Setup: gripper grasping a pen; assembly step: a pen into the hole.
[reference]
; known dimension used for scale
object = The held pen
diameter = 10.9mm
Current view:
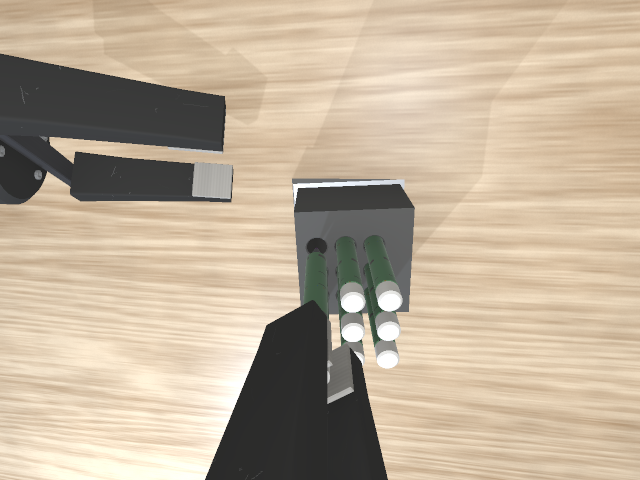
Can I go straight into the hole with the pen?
Yes. It's lined up and straight, so push it straight in.
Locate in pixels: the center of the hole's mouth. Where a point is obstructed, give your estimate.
(316, 247)
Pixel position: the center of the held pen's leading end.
(316, 248)
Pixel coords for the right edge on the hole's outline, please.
(327, 247)
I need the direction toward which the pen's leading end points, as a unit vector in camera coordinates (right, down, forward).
[0.00, -0.41, 0.91]
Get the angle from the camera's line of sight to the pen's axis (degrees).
26°
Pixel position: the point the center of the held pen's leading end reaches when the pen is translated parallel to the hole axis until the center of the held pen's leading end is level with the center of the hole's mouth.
(316, 247)
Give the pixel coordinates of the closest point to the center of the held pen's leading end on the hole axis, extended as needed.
(316, 248)
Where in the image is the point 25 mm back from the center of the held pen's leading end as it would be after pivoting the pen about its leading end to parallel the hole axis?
(316, 269)
